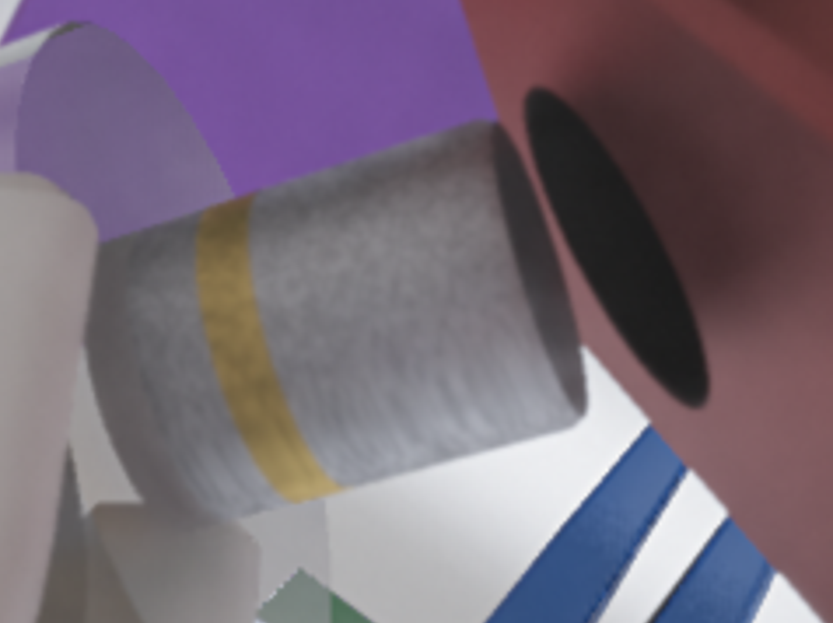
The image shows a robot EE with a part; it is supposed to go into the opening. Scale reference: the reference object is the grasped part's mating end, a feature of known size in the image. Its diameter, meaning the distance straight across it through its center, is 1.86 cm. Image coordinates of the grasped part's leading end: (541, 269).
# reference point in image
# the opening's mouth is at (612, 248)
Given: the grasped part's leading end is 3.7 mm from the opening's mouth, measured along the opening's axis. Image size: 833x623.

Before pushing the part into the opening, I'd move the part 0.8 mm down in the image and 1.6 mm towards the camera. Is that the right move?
No. Swing the part's tail end 11° down in the image and 19° towards the camera, pivoting on its tip. Then make that move, and guide it straight in.
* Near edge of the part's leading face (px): (517, 269)
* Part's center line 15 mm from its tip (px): (298, 341)
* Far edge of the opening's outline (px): (578, 265)
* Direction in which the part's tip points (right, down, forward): [0.90, -0.27, -0.34]
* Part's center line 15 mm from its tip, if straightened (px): (307, 388)
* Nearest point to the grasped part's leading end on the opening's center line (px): (553, 279)
